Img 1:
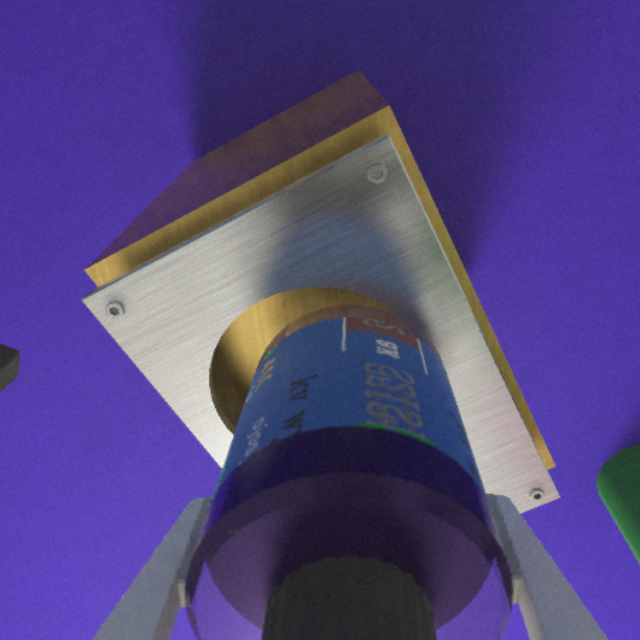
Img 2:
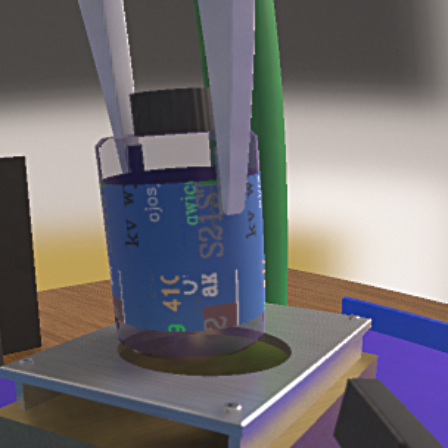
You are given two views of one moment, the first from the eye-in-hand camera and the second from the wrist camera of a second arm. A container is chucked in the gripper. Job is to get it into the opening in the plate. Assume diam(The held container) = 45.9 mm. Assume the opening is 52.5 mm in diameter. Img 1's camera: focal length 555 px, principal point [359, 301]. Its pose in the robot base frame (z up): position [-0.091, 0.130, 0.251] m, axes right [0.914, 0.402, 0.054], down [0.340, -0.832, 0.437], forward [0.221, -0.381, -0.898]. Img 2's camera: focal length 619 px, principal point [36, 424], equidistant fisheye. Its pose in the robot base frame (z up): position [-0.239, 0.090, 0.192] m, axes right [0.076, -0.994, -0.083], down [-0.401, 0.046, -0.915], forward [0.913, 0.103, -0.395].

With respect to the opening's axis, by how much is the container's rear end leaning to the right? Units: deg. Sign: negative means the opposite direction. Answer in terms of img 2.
-2
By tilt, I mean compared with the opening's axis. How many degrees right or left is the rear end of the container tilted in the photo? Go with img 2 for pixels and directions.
2° left.
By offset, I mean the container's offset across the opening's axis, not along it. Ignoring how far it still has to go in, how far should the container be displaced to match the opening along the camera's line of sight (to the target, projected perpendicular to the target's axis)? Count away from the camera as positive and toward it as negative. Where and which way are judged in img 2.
-6.5 mm
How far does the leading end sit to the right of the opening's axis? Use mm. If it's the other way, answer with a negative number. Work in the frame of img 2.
-4.0
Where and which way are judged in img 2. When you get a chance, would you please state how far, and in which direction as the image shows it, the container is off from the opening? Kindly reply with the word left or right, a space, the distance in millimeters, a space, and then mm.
left 4.0 mm
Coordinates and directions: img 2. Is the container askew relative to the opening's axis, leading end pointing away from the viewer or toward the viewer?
Away
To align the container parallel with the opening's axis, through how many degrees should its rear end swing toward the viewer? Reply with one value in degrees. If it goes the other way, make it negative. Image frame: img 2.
-5
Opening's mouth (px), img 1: [319, 385]
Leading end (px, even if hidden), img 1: [351, 390]
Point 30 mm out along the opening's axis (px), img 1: [317, 474]
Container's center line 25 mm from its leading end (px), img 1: [350, 455]
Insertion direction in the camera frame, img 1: [-0.05, -0.44, 0.90]
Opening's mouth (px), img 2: [204, 346]
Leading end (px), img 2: [191, 334]
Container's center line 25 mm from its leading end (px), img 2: [186, 254]
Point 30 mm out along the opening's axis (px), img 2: [203, 246]
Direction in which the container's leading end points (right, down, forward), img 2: [0.14, 0.88, 0.46]
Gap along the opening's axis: 2.1 mm
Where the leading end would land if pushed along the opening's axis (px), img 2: [191, 340]
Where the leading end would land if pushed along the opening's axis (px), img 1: [350, 385]
